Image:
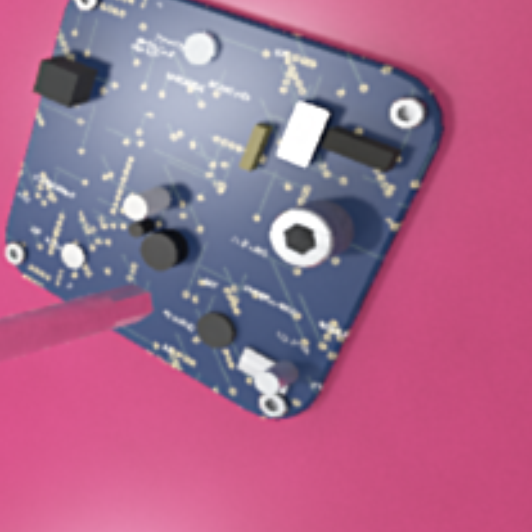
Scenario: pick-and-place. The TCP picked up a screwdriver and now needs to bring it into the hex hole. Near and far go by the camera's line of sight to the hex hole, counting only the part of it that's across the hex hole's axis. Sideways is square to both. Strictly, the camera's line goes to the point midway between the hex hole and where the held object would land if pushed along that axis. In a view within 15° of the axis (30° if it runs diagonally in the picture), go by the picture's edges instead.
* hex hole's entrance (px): x=299, y=238
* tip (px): x=137, y=302
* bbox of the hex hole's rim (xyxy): [282, 222, 316, 254]
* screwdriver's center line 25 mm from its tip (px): x=37, y=329
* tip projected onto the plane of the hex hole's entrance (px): x=287, y=233
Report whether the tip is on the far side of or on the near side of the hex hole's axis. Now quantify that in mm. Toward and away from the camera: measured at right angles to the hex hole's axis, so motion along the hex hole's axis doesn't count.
far side, 1.3 mm
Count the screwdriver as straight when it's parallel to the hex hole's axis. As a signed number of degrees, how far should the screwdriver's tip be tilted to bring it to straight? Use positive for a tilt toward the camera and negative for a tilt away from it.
+6°
